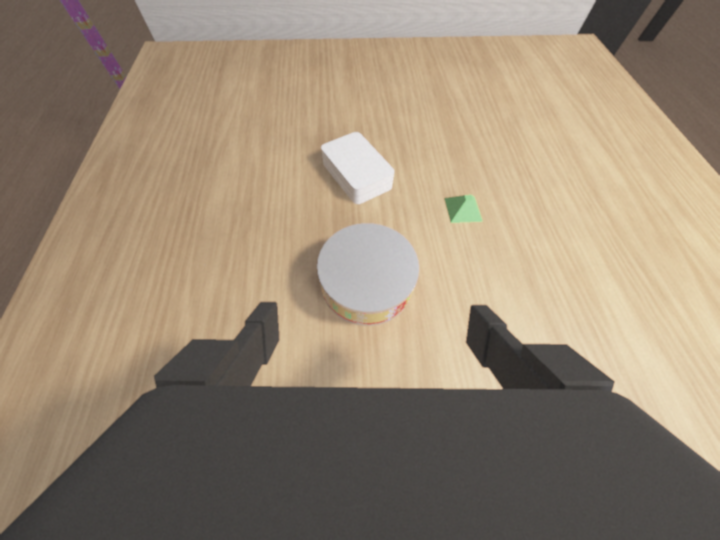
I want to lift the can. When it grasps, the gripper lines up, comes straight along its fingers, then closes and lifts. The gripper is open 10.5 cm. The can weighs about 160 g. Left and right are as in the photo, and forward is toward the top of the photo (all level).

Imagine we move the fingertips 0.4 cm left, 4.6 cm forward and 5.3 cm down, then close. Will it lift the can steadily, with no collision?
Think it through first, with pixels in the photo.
Open fingertips: (296, 287) and (430, 289)
Their height above the table: 4.0 cm
Way in: clear.
The fingers overlap it by 0.3 cm from their tips.
They meet a corner or a slope.
That's too steep for friction to hold.
Answer: No.

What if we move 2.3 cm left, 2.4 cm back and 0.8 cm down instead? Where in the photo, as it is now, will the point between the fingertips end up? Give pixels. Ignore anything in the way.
(331, 369)

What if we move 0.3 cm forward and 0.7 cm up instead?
(374, 312)
